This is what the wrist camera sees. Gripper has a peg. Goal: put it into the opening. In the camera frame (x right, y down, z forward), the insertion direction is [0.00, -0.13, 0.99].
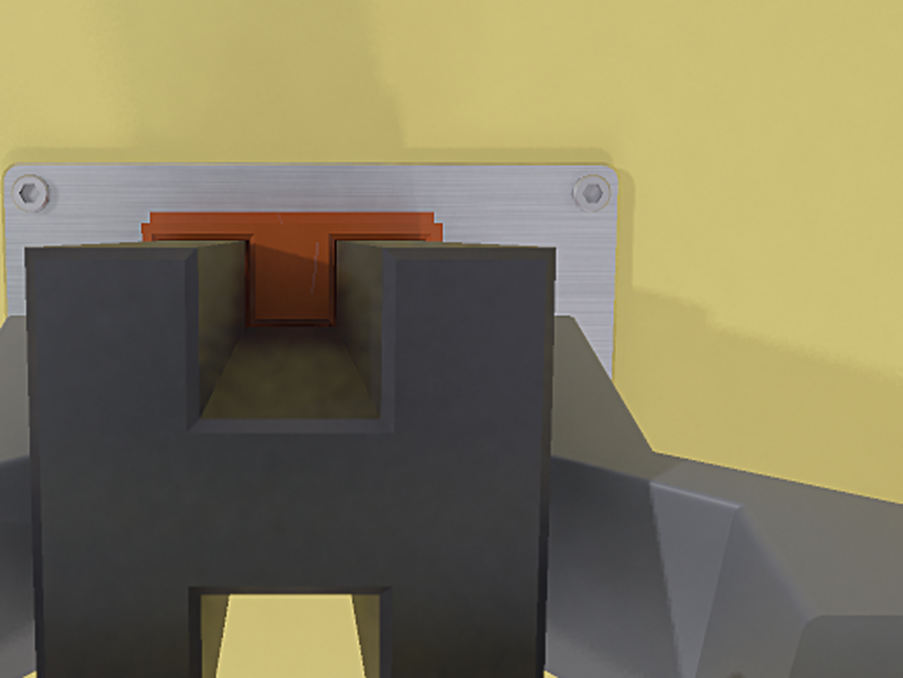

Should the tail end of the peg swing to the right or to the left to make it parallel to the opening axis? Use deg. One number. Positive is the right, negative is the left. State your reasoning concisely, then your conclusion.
Tip at (290, 371)
50 mm back along its center line: (290, 428)
If it were straight, that would be at (290, 428)
The difference has a component of 0.1 px to the left
At about 10.45 px/mm, that's 0.1 / 10.45 = 0.0 mm
Its tail end leans asin(0.0 / 50) = 0° that way
Final answer: 0
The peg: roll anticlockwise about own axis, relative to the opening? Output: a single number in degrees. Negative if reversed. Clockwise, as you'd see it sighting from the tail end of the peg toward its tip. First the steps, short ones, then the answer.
Across its tip, its midline runs from (166, 371) to (414, 371)
Matched to the opening, that would run from (166, 371) to (414, 371)
So it's rolled about 0°
Final answer: 0
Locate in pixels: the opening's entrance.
(292, 372)
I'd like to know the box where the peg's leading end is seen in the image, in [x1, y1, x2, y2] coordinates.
[165, 247, 415, 492]
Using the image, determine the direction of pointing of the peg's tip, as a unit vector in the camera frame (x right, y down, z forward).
[0.00, -0.13, 0.99]
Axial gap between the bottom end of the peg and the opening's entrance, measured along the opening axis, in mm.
Can't tell exactly from nearly end-on: about 0 to 9 mm. A look from the side would settle it.
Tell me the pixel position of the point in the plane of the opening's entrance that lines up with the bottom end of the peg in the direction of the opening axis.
(290, 371)
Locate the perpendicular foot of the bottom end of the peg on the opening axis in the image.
(292, 373)
